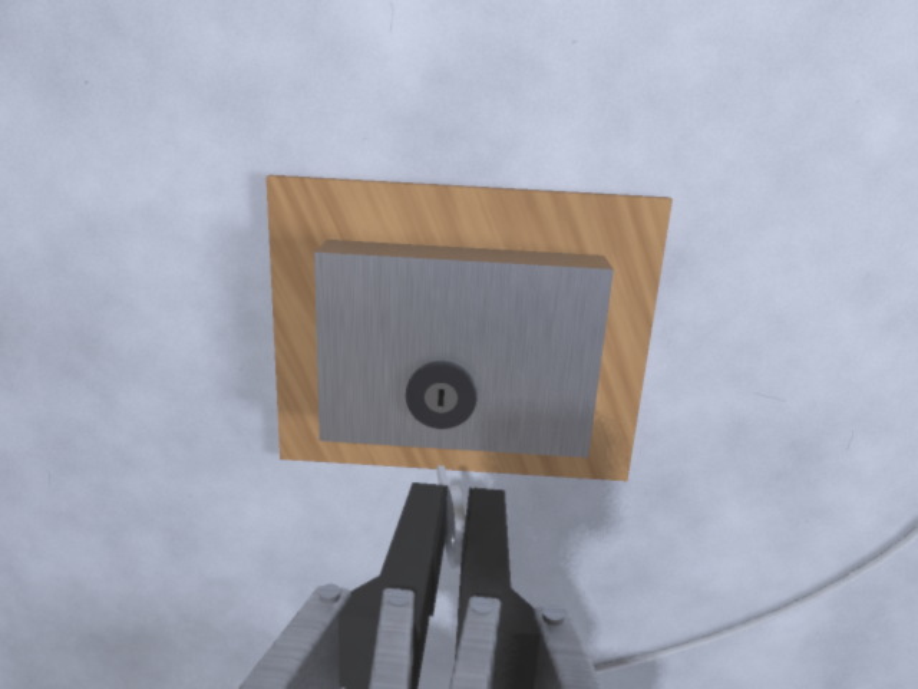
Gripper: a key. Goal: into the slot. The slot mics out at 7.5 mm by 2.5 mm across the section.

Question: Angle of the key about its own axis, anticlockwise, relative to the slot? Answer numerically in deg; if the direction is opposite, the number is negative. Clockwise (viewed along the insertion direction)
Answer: 0
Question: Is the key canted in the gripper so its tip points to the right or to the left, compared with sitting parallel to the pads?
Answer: Left
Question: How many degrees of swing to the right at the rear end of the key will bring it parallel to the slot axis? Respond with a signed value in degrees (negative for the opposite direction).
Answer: -12
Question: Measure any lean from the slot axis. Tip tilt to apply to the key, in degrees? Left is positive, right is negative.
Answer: -12°
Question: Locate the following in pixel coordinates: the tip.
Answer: (439, 470)
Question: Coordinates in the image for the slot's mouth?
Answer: (441, 397)
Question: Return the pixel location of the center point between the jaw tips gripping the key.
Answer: (456, 516)
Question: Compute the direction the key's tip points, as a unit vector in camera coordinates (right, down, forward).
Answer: [-0.17, -0.36, 0.92]
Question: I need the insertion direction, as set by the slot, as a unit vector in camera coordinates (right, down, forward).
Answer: [0.04, -0.36, 0.93]
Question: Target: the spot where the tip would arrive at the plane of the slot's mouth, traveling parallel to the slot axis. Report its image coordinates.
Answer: (448, 397)
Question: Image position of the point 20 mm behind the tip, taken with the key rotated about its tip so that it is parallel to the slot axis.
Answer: (435, 506)
